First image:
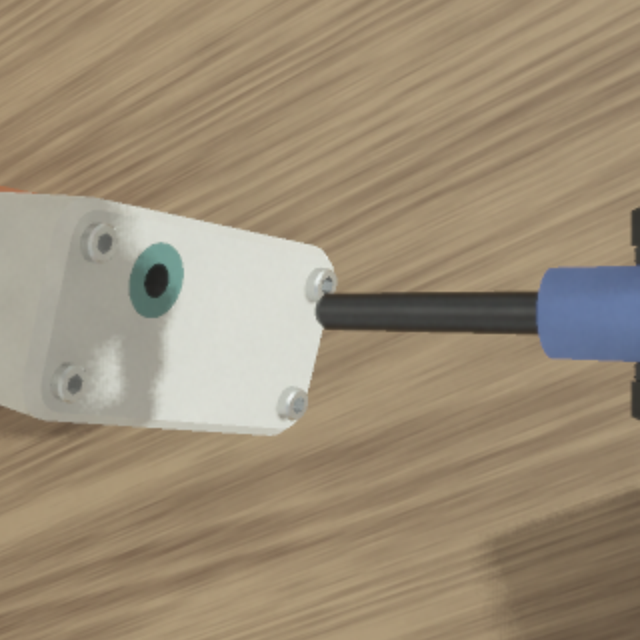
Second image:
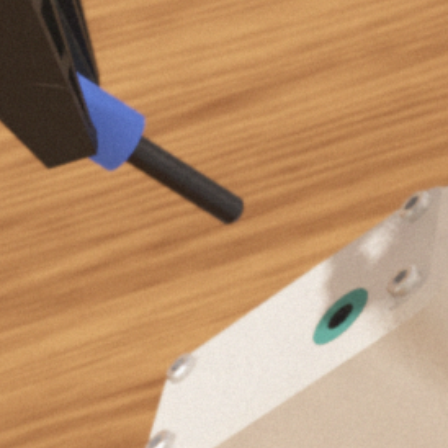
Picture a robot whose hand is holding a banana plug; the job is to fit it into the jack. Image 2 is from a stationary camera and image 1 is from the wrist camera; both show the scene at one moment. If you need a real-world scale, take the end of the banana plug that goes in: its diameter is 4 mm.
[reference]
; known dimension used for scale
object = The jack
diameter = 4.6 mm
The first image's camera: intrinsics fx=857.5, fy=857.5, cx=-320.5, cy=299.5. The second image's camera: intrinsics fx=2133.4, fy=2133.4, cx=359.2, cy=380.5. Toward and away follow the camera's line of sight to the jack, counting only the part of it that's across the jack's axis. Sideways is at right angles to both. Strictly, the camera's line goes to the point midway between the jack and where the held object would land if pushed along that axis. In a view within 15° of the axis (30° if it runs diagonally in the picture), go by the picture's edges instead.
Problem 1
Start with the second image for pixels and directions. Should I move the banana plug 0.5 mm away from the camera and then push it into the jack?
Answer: No. That move goes the wrong way. Swing the banana plug's tail end 11° up in the image and 5° away from the camera, pivoting on its tip. Shift the banana plug 0.5 mm towards the camera. Then guide it straight in.
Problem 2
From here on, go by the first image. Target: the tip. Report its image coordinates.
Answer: x=321, y=311
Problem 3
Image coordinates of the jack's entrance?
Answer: x=156, y=280
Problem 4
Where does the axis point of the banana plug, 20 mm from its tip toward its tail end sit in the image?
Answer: x=584, y=313
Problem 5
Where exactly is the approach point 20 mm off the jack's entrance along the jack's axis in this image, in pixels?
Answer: x=322, y=305
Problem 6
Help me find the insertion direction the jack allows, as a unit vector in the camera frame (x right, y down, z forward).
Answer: [-0.39, -0.16, 0.91]
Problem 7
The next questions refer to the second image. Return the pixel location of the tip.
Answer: x=237, y=213
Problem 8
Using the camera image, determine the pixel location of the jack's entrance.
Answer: x=340, y=316
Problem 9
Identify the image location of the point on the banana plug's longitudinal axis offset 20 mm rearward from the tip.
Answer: x=112, y=134
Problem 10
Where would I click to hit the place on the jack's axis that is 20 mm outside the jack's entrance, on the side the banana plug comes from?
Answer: x=236, y=216
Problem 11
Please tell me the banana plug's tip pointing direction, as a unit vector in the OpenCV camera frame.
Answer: [0.75, 0.46, 0.47]
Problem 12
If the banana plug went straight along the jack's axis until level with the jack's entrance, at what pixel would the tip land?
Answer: x=341, y=313
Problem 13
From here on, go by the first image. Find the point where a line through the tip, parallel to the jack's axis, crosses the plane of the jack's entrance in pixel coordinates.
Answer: x=155, y=285
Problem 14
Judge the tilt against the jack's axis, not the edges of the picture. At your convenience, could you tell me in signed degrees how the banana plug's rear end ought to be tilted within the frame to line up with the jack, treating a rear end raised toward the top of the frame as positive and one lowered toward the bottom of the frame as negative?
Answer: -10°
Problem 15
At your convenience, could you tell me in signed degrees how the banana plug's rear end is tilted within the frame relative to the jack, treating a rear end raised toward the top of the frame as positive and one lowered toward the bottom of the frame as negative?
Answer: +10°
